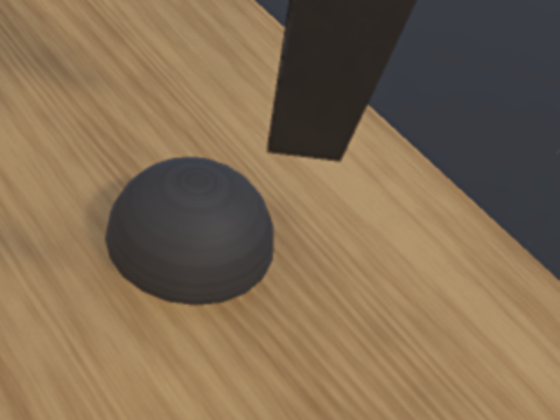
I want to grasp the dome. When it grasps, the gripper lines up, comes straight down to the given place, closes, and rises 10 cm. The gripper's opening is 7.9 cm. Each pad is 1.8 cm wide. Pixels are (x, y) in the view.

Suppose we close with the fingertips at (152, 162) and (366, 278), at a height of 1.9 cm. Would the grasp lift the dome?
No.
